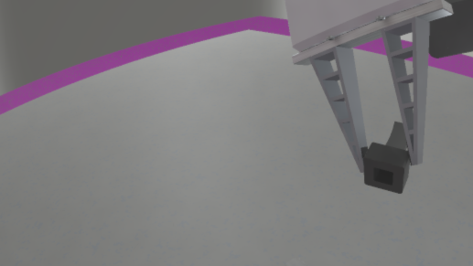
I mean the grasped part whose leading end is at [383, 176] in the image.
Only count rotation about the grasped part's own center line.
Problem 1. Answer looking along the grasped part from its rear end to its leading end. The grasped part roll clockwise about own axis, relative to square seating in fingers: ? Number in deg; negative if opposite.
-30.0

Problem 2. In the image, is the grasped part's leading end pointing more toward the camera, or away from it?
toward
